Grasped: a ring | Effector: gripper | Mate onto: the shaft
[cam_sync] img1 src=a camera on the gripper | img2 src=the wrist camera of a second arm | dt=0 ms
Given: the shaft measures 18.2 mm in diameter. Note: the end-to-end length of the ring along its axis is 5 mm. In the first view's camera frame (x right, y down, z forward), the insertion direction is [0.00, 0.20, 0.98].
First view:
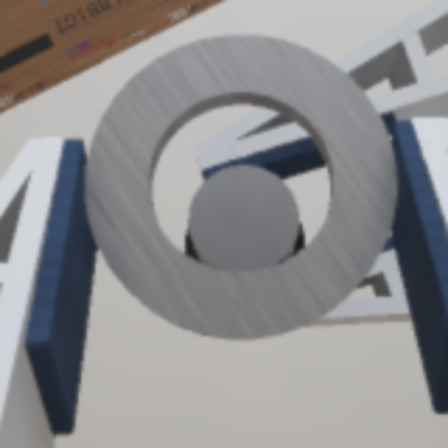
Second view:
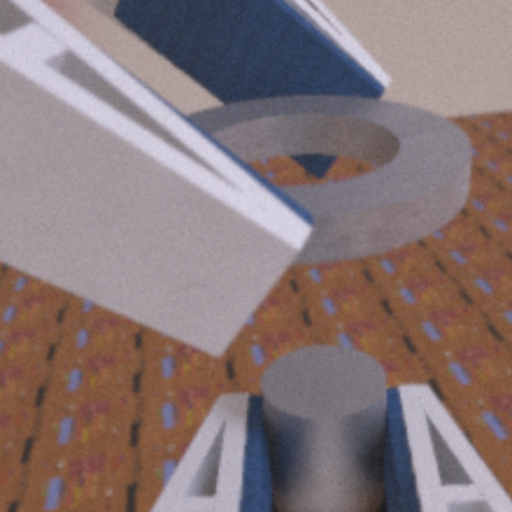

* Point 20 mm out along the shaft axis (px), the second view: (318, 250)
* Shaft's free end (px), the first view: (243, 219)
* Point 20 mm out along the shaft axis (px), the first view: (242, 189)
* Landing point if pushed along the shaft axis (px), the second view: (310, 377)
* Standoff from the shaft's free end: 27.6 mm
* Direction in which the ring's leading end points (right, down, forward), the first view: [0.00, 0.20, 0.98]
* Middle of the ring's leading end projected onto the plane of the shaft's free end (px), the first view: (243, 231)

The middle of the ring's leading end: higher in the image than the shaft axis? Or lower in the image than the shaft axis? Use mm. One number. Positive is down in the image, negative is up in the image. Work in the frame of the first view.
2.0

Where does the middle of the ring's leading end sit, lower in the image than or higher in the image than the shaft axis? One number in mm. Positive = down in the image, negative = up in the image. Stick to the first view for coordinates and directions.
2.0
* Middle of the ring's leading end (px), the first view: (241, 189)

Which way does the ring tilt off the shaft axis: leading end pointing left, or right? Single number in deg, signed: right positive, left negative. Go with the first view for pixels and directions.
0
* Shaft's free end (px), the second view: (323, 379)
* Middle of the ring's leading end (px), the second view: (300, 188)

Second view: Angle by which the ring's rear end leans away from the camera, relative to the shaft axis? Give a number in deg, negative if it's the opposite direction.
0
